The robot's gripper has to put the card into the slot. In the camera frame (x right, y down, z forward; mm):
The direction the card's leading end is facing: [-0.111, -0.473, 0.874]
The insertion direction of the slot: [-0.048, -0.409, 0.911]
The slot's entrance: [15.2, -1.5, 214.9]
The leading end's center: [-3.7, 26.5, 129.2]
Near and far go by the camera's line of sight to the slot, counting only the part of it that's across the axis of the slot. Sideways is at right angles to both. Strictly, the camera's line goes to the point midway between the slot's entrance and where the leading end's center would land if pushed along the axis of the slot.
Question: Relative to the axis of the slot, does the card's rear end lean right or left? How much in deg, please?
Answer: right, 3°
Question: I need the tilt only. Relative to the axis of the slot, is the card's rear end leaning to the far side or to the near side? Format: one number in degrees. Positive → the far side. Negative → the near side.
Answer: 5
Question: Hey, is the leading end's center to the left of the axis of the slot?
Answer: yes
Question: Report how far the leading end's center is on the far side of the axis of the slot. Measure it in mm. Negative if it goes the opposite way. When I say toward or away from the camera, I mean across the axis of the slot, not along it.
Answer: -13.1
